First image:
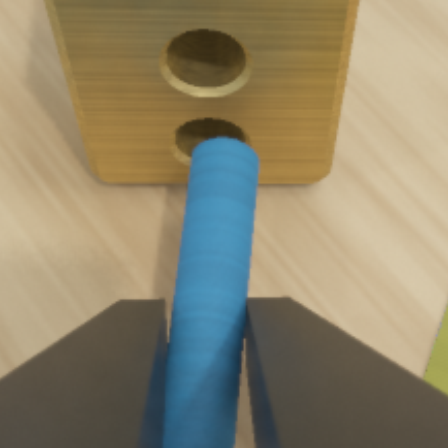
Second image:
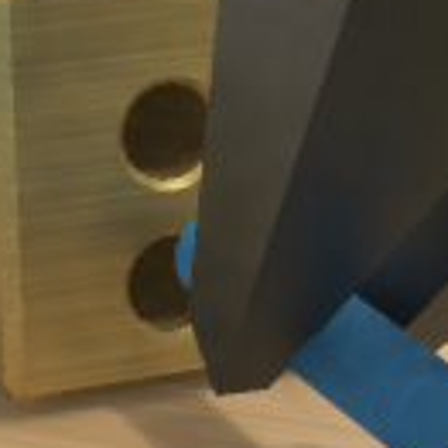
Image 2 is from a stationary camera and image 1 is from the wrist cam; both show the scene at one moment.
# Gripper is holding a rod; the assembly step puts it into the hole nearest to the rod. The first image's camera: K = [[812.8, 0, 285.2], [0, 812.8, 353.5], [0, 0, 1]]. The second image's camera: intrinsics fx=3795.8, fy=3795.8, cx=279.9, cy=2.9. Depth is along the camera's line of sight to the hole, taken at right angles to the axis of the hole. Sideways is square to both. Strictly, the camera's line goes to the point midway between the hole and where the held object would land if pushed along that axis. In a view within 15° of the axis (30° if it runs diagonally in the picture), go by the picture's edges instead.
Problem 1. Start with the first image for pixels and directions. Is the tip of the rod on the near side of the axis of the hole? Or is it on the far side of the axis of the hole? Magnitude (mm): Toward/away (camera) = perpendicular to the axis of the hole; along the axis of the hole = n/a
5.0 mm to the near side

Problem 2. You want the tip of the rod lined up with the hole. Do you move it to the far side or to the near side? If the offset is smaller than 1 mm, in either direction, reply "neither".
far side
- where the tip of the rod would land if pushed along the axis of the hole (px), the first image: (226, 125)
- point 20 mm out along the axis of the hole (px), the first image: (209, 251)
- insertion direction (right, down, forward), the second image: [-0.42, -0.17, 0.89]
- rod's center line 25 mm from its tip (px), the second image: (290, 309)
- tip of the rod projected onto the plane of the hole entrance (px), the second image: (195, 241)
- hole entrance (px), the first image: (210, 145)

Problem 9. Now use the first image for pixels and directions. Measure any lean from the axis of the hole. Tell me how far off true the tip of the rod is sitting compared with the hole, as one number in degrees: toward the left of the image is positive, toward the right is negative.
-5°
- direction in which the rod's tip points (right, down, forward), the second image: [-0.34, -0.19, 0.92]
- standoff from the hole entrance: 5.6 mm
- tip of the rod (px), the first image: (226, 154)

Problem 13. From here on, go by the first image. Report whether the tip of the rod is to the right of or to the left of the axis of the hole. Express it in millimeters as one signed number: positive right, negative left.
+2.5
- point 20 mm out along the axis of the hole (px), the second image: (248, 328)
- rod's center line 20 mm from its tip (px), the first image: (214, 267)
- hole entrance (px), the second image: (176, 285)
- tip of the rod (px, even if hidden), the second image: (215, 252)

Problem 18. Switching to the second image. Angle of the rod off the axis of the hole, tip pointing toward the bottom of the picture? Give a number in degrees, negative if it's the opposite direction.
-3

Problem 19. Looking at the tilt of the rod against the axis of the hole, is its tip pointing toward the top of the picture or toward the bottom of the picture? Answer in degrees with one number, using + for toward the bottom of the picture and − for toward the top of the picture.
-3
